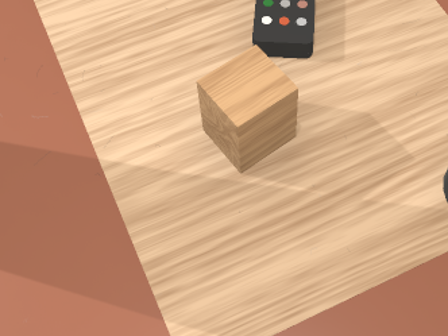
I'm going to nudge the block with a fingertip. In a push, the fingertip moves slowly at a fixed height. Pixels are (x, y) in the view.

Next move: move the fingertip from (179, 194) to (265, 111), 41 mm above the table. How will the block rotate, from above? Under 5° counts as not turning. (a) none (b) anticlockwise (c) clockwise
b
